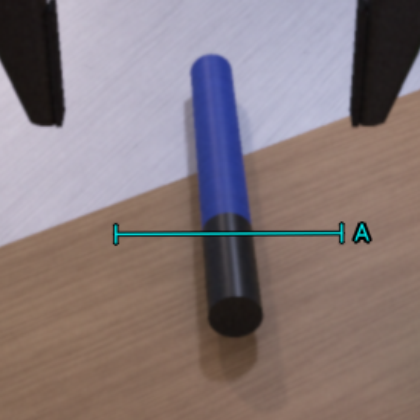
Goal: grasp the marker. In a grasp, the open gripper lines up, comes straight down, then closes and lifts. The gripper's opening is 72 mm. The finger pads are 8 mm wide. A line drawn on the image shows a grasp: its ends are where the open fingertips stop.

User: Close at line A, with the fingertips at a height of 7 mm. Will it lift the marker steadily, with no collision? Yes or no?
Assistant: Yes
